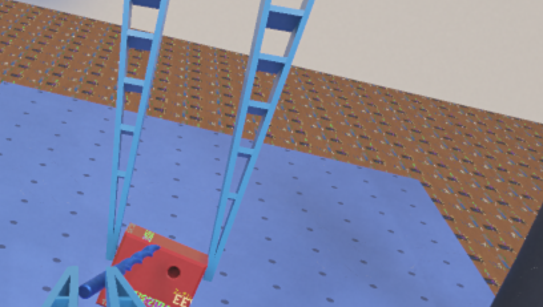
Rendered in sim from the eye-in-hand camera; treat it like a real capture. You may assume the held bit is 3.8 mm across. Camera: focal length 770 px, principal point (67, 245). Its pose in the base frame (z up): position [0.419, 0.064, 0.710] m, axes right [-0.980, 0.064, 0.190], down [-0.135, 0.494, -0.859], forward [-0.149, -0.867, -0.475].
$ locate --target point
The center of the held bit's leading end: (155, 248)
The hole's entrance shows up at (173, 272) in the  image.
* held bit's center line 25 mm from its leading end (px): (126, 265)
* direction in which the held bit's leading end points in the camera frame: [0.42, -0.19, 0.89]
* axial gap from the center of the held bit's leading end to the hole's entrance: 10.9 mm
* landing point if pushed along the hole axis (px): (157, 240)
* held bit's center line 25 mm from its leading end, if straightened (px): (147, 268)
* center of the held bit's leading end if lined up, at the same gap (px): (171, 281)
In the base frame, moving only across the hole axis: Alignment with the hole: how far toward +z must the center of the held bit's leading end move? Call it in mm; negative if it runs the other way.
-8.6
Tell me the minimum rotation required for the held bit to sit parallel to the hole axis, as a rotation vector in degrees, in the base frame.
[2, -4, 13]
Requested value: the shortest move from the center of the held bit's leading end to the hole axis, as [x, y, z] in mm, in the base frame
[-6.7, 4.3, -8.6]
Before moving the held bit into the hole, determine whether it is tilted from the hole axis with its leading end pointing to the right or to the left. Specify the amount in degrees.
14° right
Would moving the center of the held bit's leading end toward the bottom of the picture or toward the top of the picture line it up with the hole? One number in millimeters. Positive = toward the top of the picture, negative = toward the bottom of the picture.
-10.5
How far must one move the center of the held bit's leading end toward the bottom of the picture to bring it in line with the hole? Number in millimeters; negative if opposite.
+10.5
